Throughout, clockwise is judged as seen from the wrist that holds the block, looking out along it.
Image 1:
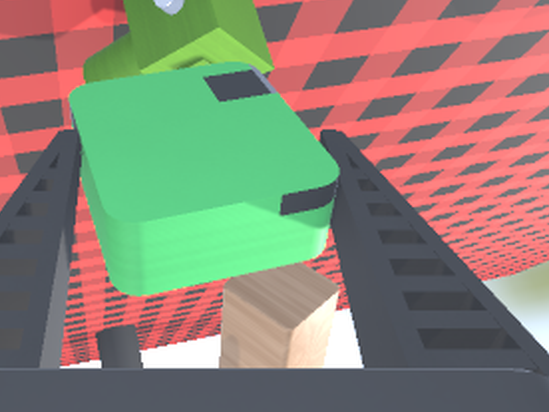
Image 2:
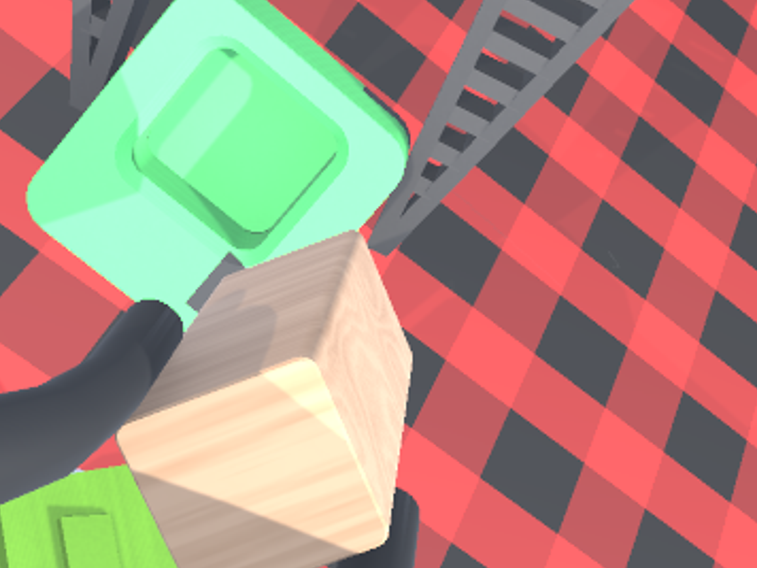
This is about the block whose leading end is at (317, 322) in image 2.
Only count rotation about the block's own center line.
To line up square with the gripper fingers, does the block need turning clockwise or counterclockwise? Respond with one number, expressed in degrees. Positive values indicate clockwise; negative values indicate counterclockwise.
-28
